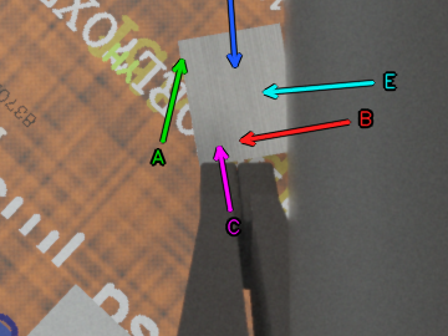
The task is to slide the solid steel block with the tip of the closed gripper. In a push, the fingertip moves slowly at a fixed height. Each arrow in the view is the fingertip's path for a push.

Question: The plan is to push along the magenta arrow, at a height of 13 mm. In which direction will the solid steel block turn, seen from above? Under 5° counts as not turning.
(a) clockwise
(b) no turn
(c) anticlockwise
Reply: a
